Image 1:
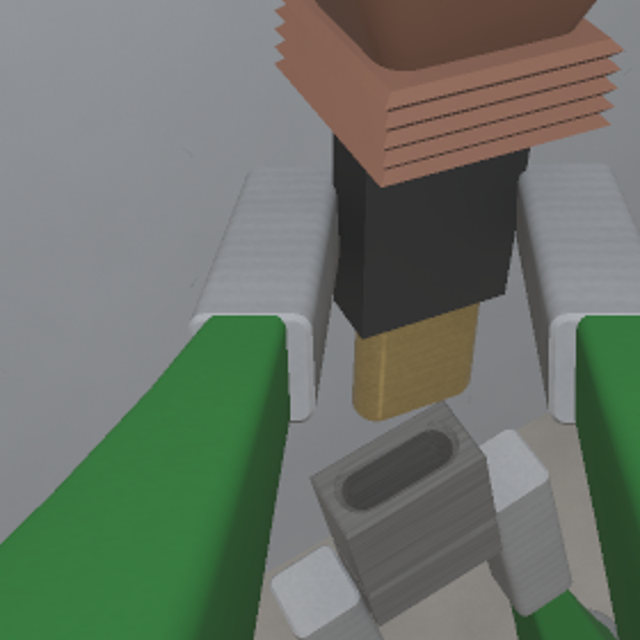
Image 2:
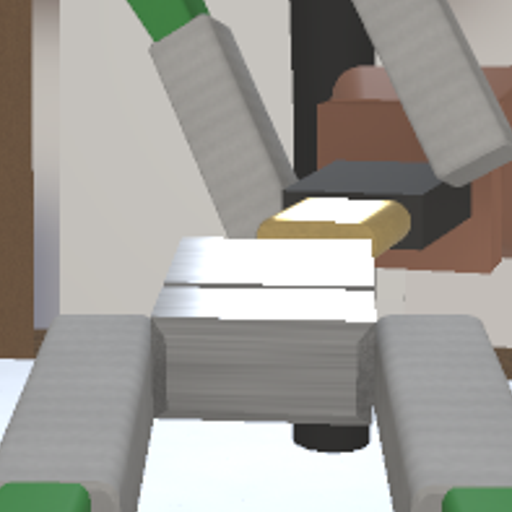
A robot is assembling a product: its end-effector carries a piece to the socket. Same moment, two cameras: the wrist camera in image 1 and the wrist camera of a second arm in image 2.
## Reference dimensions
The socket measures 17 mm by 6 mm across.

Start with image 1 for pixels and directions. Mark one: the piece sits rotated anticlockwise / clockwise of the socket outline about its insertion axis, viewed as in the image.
clockwise

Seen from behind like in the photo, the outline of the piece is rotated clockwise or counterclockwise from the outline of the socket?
clockwise

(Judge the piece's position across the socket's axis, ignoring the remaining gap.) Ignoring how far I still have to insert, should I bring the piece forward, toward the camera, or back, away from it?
I should bring it forward.

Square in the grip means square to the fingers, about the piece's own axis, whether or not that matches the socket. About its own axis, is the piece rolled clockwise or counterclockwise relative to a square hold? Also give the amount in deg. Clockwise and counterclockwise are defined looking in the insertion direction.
counterclockwise, 29°

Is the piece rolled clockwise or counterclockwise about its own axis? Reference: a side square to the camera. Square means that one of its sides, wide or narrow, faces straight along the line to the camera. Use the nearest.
counterclockwise

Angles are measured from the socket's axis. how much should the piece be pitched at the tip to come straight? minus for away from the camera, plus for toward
-10°

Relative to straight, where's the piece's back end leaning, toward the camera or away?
It's leaning away from the camera.

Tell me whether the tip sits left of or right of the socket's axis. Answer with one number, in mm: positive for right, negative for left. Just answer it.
4

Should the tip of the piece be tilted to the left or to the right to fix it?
The tip should be tilted to the right.

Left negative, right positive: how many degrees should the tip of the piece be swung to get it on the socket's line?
13°
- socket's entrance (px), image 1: (396, 465)
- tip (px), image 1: (411, 393)
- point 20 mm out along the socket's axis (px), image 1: (374, 386)
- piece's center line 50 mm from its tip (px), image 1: (439, 60)
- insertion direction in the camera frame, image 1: [0.19, 0.69, 0.70]
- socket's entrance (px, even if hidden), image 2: (275, 282)
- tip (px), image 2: (315, 241)
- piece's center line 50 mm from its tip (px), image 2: (408, 184)
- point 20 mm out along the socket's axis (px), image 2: (283, 236)
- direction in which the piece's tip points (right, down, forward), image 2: [-0.40, 0.19, -0.90]
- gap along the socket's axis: 15 mm
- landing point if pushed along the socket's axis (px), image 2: (312, 277)
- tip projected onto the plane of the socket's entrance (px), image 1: (425, 453)

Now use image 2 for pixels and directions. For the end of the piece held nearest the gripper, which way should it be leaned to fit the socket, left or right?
left

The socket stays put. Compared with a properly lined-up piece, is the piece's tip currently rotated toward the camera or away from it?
The tip is rotated 3° toward the camera.

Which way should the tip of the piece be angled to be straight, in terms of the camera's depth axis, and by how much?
Away from the camera, 3°
